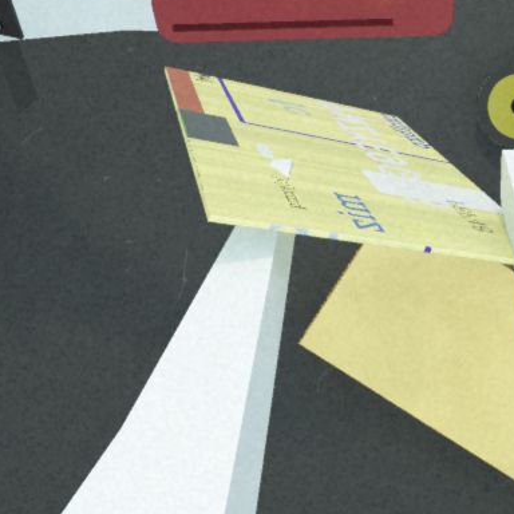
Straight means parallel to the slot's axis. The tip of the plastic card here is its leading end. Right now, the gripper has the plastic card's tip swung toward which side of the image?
Left
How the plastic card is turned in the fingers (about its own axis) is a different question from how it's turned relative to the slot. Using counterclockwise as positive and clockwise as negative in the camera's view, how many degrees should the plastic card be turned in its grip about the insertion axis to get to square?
+19.2°
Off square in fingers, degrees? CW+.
+19.2°
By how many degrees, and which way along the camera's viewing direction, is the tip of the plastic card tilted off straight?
23.8° away from the camera
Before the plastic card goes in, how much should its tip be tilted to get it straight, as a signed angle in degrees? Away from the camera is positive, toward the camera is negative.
-23.8°
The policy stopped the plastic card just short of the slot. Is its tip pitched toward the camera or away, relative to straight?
Its tip is pitched away from the camera.
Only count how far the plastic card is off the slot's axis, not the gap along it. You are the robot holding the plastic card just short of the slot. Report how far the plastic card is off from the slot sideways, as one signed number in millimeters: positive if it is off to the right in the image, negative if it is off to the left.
+3 mm
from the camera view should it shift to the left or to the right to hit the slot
to the left
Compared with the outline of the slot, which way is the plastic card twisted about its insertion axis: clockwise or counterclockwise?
It's twisted clockwise.
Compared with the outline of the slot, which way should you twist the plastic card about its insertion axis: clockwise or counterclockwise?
Twist it counterclockwise.
